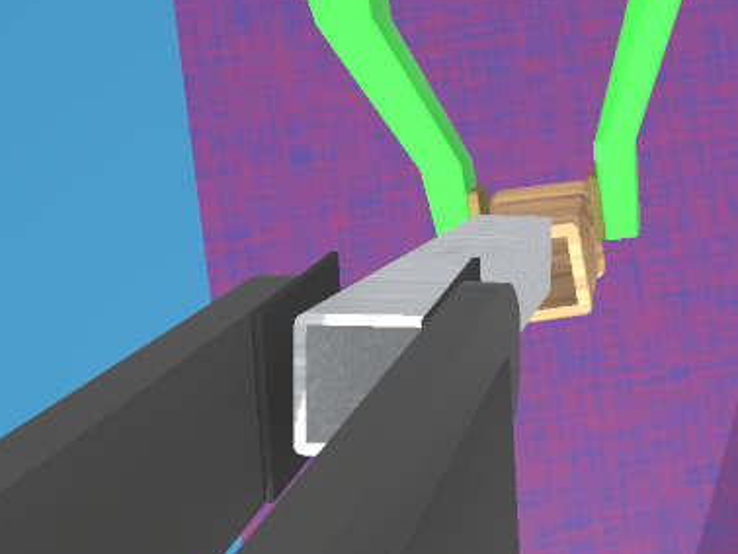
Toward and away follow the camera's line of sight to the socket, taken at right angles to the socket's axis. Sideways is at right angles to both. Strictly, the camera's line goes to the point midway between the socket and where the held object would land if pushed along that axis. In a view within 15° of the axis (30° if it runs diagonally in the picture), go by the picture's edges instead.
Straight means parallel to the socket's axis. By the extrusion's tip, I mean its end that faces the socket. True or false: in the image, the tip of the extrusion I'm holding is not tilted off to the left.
True

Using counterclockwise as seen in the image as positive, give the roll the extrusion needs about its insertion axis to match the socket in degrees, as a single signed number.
9.3

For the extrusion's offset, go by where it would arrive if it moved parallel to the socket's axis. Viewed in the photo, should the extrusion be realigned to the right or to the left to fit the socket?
Right

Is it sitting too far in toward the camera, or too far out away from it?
Too far in toward the camera

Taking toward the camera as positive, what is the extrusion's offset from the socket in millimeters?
10 mm

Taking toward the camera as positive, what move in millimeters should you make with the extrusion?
-10 mm

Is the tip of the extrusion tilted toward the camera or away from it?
away

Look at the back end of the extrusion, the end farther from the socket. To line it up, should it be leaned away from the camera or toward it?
Away
